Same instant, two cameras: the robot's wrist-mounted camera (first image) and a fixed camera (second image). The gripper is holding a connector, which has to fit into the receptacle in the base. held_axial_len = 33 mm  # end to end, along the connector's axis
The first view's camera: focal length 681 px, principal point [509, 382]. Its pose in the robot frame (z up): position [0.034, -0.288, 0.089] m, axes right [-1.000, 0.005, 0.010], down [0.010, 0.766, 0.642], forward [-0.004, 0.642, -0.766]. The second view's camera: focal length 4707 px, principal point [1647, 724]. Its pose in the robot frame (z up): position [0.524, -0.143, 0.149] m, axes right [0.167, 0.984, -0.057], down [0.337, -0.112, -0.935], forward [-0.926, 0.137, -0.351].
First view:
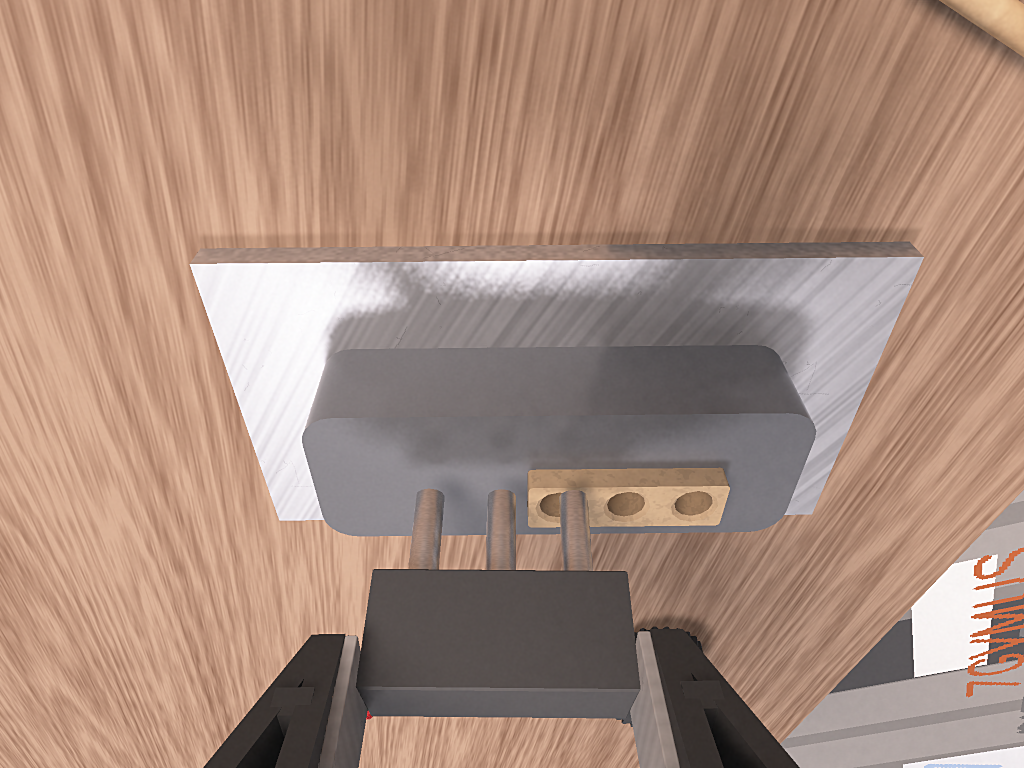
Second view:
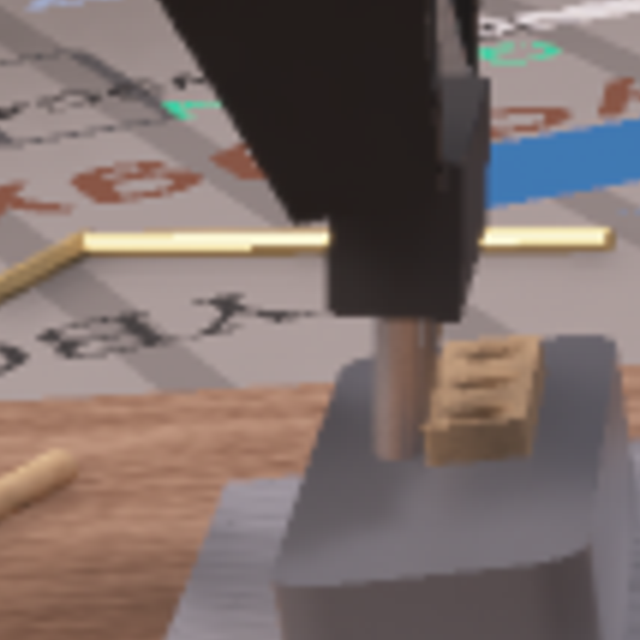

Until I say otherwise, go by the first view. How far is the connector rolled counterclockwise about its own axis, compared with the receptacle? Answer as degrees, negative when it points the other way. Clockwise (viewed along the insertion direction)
-1
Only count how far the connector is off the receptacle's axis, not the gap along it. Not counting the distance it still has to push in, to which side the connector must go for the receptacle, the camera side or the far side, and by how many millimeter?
To the far side, 8 mm.
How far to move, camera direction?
8 mm away from the camera.
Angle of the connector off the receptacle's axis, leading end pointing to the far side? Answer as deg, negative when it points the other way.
-9
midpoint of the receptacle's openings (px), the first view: [626, 507]
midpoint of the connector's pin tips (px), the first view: [501, 496]
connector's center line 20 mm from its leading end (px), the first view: [499, 613]
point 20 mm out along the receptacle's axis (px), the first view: [644, 608]
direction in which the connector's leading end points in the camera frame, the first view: [0.01, -0.76, 0.65]
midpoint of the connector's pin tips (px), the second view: [407, 418]
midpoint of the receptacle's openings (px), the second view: [483, 379]
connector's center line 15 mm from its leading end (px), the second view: [409, 280]
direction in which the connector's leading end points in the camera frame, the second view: [-0.11, 0.93, 0.34]
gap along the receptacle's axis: 3 mm
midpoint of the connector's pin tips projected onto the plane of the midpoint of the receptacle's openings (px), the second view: [410, 441]
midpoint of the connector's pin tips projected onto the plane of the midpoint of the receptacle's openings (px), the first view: [501, 485]
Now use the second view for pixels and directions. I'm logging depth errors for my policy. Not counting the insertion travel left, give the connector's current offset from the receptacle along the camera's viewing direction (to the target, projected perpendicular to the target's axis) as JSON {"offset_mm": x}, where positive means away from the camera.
{"offset_mm": -21}
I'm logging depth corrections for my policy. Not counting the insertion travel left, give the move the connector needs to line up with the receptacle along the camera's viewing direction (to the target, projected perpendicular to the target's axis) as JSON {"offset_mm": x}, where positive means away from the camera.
{"offset_mm": 21}
